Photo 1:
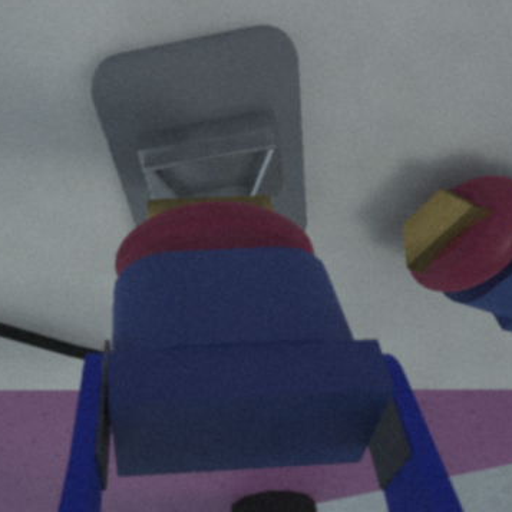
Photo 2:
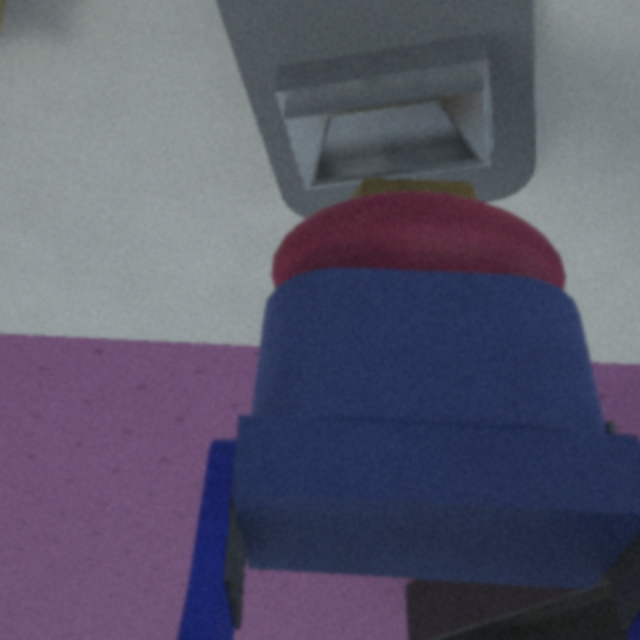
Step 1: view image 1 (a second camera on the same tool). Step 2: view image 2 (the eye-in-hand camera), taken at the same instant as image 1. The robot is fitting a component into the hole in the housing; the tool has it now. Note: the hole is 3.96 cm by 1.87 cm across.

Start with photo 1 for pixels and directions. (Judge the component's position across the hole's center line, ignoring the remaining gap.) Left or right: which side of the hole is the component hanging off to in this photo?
left

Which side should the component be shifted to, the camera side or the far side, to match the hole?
The far side, 3 mm.

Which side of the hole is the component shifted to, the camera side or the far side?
The camera side, 3 mm.

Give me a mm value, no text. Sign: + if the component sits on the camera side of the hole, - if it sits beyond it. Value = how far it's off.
3

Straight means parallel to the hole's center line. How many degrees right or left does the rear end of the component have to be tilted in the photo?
2° left.

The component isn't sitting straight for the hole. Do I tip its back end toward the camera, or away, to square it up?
Away

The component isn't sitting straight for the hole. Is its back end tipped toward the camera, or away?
Toward

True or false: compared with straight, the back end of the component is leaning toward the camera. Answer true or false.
true

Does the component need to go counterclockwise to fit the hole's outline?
Yes
